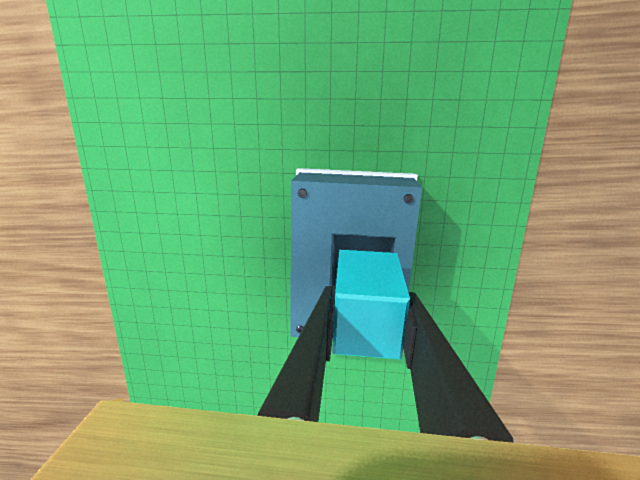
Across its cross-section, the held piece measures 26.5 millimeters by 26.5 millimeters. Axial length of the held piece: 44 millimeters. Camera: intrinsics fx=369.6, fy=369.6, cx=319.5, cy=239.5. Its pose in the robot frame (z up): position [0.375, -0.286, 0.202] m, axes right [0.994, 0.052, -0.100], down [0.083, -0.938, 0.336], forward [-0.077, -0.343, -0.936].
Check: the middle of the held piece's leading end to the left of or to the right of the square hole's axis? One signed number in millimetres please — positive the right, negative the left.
2
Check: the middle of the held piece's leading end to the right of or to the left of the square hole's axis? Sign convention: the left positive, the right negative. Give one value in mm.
-2
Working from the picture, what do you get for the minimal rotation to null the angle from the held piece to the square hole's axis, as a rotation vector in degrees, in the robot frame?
[-1, -1, 0]
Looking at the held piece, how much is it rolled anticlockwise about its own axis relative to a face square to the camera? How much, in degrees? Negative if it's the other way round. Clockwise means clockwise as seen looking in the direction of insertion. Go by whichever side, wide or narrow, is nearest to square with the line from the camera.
-8
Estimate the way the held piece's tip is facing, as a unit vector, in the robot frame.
[-0.02, 0.02, -1.00]
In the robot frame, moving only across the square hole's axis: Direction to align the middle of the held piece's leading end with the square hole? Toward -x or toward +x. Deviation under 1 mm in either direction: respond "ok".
-x
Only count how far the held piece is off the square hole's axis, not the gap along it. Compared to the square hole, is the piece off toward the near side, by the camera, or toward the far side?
Toward the far side, 1 mm.
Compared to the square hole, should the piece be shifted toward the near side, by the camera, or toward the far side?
Toward the near side, 1 mm.
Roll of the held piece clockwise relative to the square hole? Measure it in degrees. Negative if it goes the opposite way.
0
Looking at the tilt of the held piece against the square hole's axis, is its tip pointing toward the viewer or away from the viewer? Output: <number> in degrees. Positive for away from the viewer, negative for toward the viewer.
-1
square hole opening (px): [362, 264]
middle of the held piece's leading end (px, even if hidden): [365, 276]
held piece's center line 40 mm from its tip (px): [369, 323]
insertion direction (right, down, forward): [0.10, -0.34, 0.94]
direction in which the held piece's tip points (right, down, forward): [0.09, -0.35, 0.93]
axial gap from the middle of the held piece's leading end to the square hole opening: 10 mm
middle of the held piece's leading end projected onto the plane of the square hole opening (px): [365, 267]
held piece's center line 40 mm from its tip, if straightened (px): [367, 321]
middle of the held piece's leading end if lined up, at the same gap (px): [362, 273]
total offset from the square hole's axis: 2 mm
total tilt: 1°
